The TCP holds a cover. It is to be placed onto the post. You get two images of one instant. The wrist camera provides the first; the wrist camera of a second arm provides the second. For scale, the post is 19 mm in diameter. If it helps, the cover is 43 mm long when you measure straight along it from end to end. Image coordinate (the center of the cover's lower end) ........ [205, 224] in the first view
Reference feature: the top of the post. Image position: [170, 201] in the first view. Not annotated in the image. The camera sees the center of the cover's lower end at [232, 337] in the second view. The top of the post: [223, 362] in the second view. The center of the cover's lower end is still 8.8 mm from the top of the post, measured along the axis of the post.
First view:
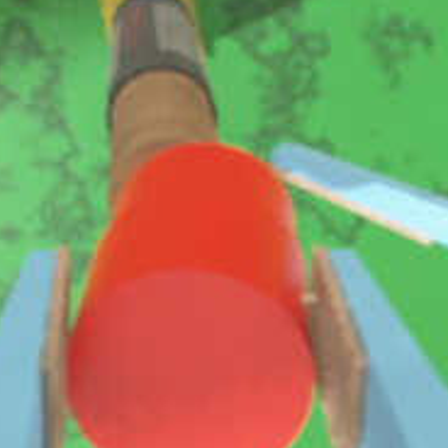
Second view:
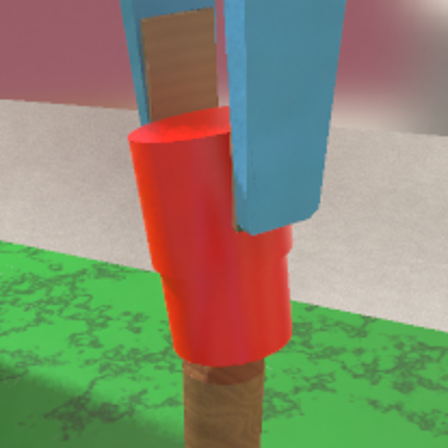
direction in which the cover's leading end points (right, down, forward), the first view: [0.02, -0.40, 0.92]
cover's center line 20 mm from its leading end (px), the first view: [198, 288]
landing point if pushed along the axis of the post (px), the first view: [202, 205]
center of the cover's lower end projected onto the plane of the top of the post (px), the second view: [231, 373]
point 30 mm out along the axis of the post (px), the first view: [178, 273]

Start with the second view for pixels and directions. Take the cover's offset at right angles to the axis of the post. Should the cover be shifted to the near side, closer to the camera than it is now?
No

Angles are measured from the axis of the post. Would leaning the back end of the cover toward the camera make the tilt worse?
No

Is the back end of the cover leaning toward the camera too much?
No
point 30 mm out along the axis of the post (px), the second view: [225, 234]
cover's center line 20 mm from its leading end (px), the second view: [220, 247]

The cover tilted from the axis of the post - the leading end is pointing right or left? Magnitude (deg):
8 degrees right

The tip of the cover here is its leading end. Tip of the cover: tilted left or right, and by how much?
Right by 8°
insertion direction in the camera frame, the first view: [-0.08, -0.31, 0.95]
